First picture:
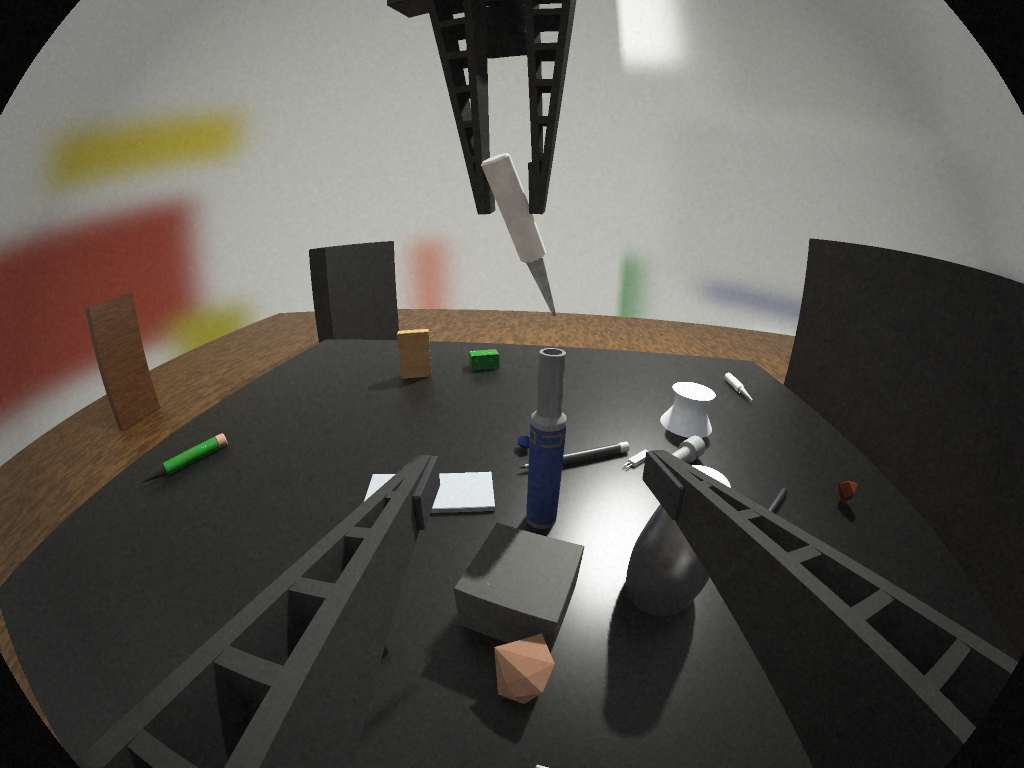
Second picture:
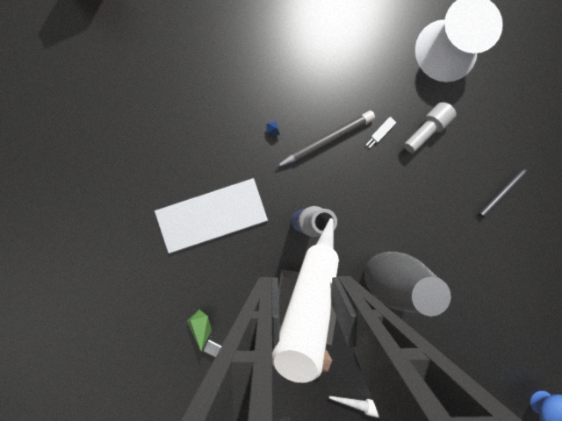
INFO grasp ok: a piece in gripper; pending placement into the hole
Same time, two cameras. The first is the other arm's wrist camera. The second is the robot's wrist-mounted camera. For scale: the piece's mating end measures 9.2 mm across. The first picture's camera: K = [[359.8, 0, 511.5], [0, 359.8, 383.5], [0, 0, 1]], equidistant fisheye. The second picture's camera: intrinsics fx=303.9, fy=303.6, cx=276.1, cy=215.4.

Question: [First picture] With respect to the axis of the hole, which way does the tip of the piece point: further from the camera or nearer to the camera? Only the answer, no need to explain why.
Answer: Further

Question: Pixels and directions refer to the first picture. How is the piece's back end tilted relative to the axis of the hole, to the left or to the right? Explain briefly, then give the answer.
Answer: Tip at [554, 315]
50 mm back along its center line: [524, 233]
If it were straight, that would be at [557, 222]
The difference has a component of 31.1 px to the left
At about 2.03 px/mm, that's 31.1 / 2.03 = 15.3 mm
Its back end leans asin(15.3 / 50) = 18° that way, so its tip points to the right
Final answer: Left

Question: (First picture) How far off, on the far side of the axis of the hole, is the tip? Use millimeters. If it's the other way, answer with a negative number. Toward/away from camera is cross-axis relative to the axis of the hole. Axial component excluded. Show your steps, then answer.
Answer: Tip at [554, 315], hole at [552, 351]
Gap along the axis ≈ 20.6 mm
Pushed straight in, it lands at [552, 351]
Its miss has a component of 0.6 px further from the camera
Scale that way ≈ 0.54 px/mm
Offset = 0.6 / 0.54 = 1.1 mm
Final answer: +1.1
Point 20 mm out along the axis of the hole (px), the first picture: [554, 316]
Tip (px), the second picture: [331, 220]
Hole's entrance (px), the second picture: [324, 221]
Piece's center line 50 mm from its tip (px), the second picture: [317, 276]
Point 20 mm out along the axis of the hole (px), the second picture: [331, 222]
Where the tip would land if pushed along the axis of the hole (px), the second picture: [324, 220]

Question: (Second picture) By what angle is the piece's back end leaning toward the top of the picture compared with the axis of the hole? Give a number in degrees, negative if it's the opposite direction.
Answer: -24

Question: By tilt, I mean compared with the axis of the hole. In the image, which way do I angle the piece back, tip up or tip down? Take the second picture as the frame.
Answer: Tip down
